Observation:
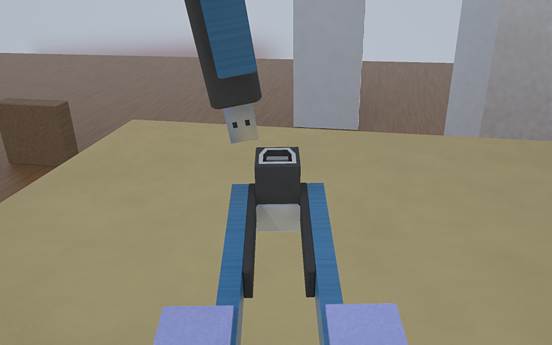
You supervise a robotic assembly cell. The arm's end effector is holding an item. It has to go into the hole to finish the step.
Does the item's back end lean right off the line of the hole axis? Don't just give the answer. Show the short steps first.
Tip at (244,135)
10 mm back along its center line: (237,104)
If it were straight, that would be at (242,103)
The difference has a component of 5.0 px left
At about 3.59 px/mm, that's 5.0 / 3.59 = 1.4 mm
Its back end leans asin(1.4 / 10) = 8° that way, so its tip points right
Final answer: no
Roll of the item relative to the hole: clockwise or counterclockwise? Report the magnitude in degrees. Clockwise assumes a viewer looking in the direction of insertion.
counterclockwise, 6°
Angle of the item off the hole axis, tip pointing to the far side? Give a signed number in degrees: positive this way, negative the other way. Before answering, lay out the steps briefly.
Tip at (244,135)
10 mm back along its center line: (237,104)
If it were straight, that would be at (242,103)
The difference has a component of 0.8 px to the near side
At about 1.28 px/mm, that's 0.8 / 1.28 = 0.6 mm
Its back end leans asin(0.6 / 10) = 3° that way, so its tip points to the far side
Final answer: 3
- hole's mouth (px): (277,155)
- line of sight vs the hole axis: 63°
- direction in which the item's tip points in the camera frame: [0.15, 0.83, 0.54]
